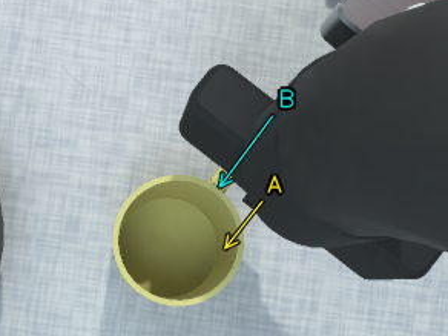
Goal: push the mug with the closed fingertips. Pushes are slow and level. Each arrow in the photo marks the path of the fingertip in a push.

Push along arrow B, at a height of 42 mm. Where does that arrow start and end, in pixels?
From [272, 115] to [220, 186]

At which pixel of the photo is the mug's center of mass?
[176, 238]

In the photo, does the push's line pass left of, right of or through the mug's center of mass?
Through it

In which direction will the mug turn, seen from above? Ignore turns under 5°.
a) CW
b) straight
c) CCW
b
